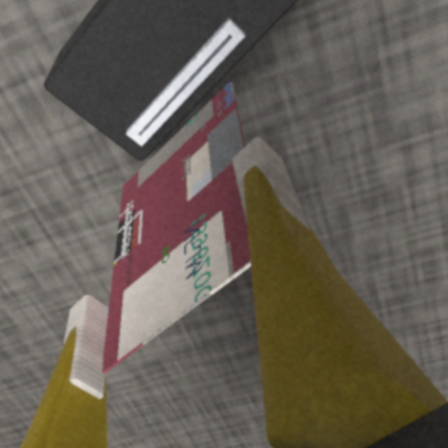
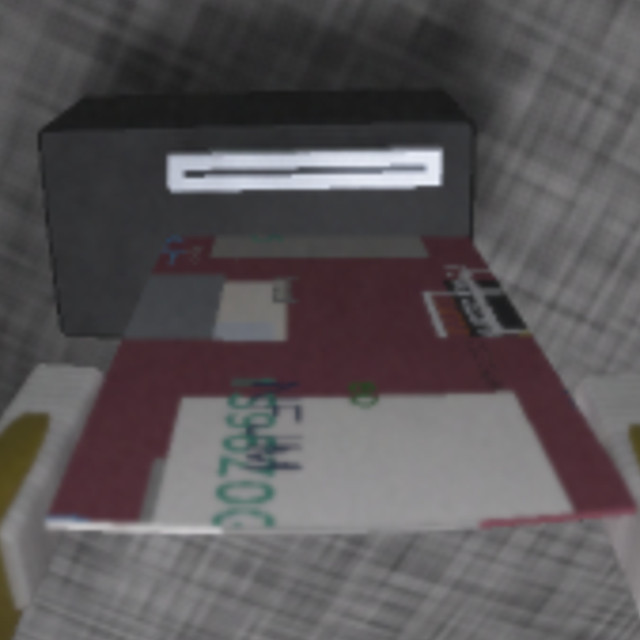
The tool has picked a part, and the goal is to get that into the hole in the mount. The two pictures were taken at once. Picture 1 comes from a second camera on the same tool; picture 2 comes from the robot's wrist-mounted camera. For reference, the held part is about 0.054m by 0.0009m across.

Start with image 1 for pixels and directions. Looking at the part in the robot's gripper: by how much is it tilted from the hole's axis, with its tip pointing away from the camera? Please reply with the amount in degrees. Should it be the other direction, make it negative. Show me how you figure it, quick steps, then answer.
If it were straight, the part would be seen about 26° from end-on
It's seen about 28° from end-on
Its back end leans 28 - 26 = 2° further from the camera, so its tip points nearer to the camera
=> -2

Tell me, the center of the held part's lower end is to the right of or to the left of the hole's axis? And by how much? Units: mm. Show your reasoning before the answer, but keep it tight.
Tip at (174, 137), hole at (182, 88)
Gap along the axis ≈ 41.6 mm
Pushed straight in, it lands at (175, 90)
Its miss has a component of 6.9 px to the left
Scale that way ≈ 2.49 px/mm
Offset = 6.9 / 2.49 = 2.8 mm
=> 2.8 mm left

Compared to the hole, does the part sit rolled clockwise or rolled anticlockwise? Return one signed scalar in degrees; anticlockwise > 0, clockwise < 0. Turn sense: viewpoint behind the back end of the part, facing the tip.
-1

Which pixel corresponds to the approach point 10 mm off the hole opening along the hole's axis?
(182, 98)

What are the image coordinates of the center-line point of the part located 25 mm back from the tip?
(174, 176)

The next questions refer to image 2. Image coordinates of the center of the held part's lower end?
(319, 239)

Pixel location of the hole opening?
(305, 171)

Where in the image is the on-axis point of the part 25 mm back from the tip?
(323, 288)

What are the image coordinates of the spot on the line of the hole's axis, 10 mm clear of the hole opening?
(305, 183)

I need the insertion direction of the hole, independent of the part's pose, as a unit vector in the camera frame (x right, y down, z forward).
[-0.06, -0.27, 0.96]

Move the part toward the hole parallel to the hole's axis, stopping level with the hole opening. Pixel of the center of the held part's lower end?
(316, 177)

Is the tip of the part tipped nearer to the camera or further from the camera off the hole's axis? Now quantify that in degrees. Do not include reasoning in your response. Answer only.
2 deg further

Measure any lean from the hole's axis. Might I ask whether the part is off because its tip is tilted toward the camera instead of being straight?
No
